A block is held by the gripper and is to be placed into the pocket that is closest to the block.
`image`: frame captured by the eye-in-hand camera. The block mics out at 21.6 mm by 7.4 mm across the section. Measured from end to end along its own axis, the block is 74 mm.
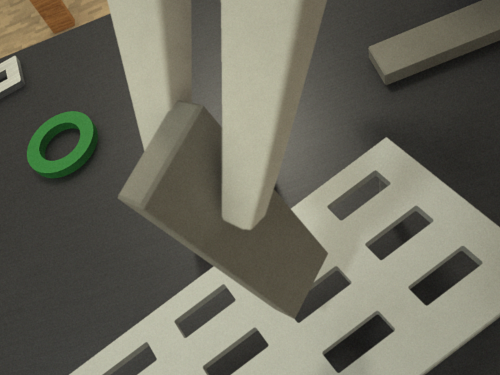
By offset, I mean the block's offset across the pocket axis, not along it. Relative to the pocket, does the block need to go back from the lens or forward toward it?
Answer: Back from the lens, 3 mm.
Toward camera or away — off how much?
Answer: 3 mm toward the camera.
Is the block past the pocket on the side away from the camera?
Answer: No
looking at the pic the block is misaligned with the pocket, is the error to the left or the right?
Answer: to the left
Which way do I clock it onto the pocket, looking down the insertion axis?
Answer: Clockwise
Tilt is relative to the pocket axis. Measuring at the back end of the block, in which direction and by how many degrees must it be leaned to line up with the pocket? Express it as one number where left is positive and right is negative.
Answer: -11.3°
